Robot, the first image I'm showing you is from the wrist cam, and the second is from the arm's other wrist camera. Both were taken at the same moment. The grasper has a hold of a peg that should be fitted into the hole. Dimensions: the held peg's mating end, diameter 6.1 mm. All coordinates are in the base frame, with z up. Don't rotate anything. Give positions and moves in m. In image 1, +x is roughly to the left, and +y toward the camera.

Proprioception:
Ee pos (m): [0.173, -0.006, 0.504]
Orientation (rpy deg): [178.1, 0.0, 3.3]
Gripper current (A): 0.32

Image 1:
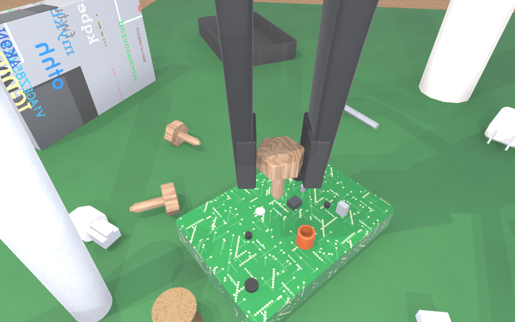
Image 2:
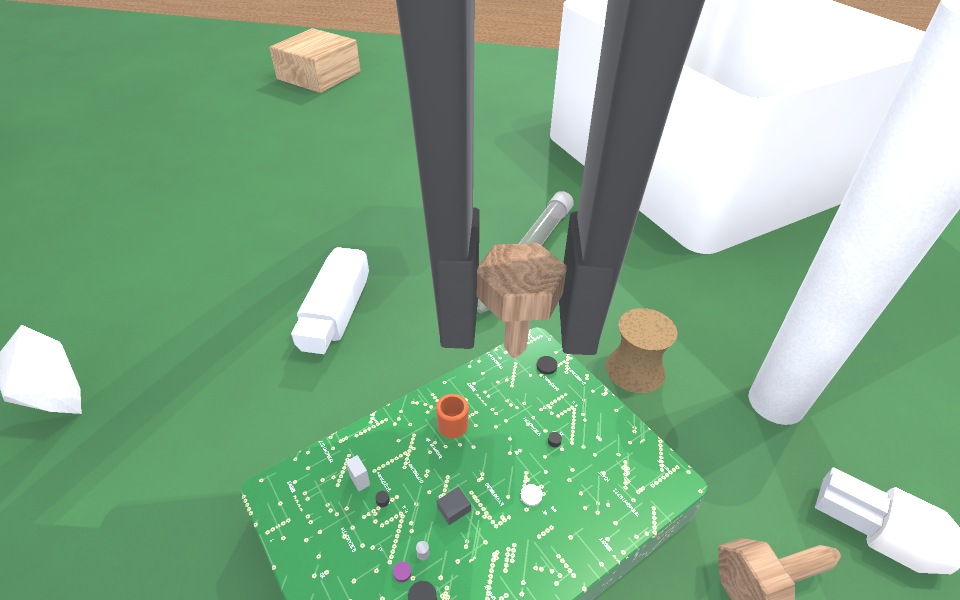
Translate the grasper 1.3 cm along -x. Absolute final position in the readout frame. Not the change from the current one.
[0.160, -0.006, 0.504]
